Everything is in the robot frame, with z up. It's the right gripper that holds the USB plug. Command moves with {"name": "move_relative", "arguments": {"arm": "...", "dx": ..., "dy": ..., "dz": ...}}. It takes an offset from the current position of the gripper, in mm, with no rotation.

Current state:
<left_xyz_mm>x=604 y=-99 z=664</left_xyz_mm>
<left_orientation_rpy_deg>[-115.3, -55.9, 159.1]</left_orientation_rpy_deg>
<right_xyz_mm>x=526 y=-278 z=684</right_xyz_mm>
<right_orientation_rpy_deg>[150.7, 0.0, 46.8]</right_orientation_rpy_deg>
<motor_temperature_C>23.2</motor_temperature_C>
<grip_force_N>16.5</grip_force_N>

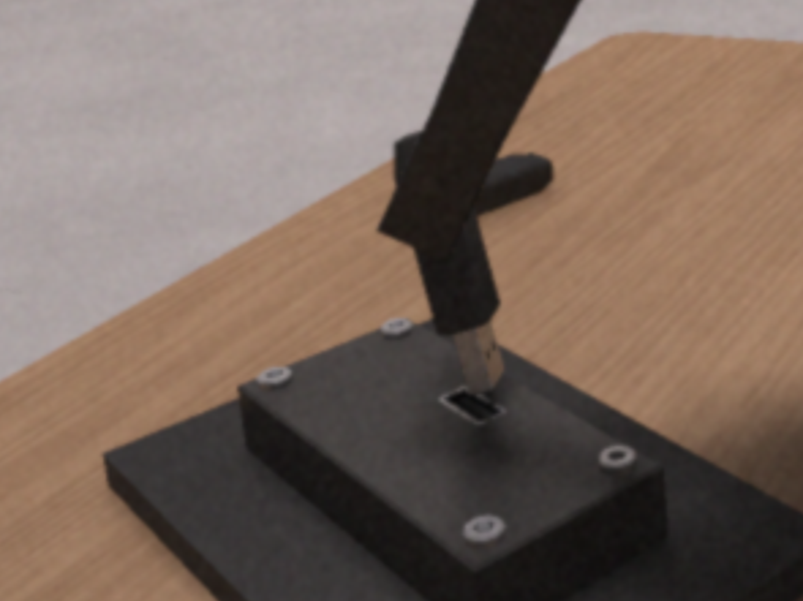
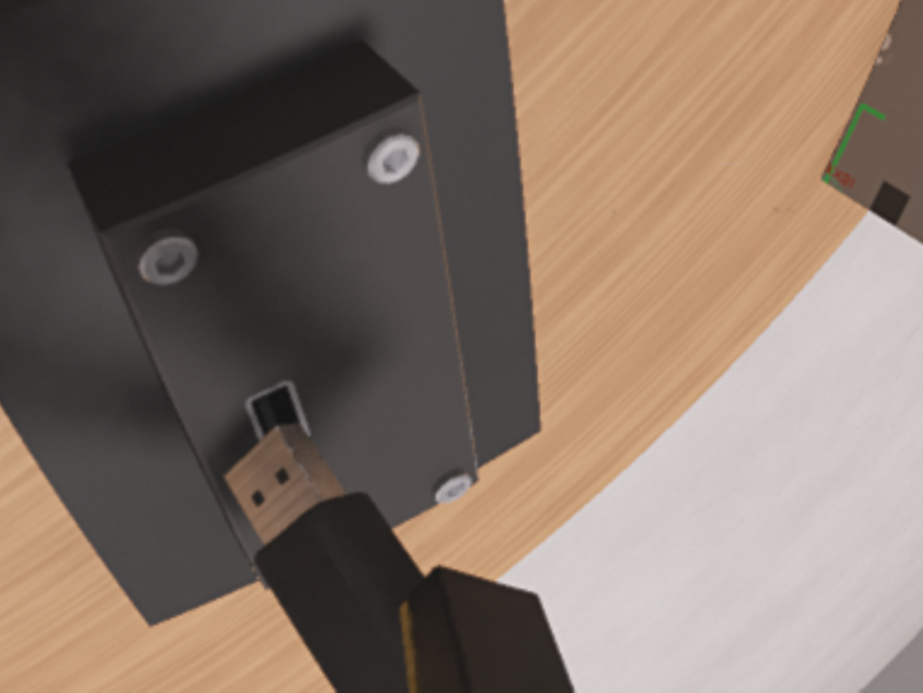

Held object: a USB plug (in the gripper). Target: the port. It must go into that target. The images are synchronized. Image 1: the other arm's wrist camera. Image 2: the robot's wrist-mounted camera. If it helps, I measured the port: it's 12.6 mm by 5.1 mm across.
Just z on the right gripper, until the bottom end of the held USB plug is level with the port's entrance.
{"name": "move_relative", "arguments": {"arm": "right", "dx": 0, "dy": 0, "dz": -3}}

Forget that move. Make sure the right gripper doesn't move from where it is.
{"name": "move_relative", "arguments": {"arm": "right", "dx": 0, "dy": 0, "dz": 0}}

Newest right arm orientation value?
[150.7, 0.0, 46.8]
